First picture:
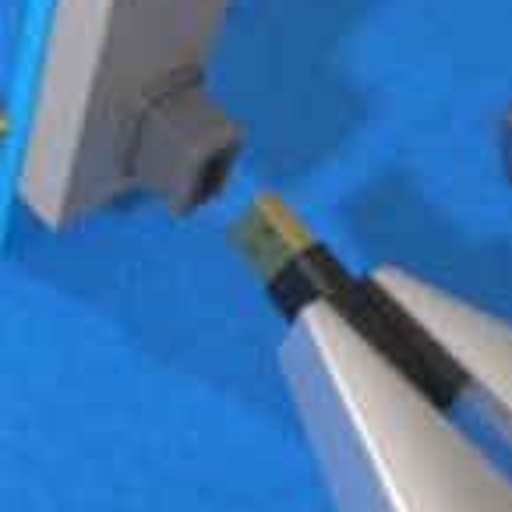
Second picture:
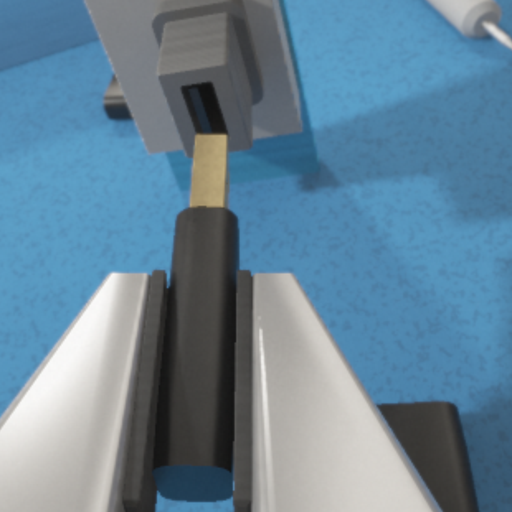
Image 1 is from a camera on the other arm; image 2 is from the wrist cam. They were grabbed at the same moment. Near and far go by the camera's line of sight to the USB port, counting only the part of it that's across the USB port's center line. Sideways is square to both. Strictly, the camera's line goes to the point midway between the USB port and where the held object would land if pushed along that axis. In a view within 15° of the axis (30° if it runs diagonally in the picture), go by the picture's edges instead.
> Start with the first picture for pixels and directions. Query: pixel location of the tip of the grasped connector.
x=248, y=211
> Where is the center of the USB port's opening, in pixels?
x=212, y=177
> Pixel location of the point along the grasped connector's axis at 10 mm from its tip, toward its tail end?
x=284, y=256
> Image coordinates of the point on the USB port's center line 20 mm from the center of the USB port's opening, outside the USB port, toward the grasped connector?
x=291, y=256
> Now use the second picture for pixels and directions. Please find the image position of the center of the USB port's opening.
x=205, y=114
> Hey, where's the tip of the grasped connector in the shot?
x=213, y=159
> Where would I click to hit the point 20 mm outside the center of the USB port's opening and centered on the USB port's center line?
x=198, y=219
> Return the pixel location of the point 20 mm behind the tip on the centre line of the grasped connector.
x=205, y=292
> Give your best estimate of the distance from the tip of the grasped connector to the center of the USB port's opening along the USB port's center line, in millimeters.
8.4
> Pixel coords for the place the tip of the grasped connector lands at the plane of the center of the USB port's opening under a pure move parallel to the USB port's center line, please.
x=215, y=118
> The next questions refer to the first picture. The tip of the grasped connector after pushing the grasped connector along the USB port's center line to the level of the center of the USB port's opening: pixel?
x=215, y=178
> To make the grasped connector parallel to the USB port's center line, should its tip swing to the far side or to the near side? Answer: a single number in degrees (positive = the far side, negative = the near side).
+5
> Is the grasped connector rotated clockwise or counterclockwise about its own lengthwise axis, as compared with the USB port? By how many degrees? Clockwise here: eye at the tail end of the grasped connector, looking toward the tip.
12° clockwise
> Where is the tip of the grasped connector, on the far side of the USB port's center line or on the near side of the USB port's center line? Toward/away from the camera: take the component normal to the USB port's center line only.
far side
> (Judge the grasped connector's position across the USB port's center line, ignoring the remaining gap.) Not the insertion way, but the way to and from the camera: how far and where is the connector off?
1.7 mm too far from the camera
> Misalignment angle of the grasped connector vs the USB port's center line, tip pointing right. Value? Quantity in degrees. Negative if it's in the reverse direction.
+6
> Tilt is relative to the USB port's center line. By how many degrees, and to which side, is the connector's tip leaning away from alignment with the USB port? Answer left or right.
6 degrees, right
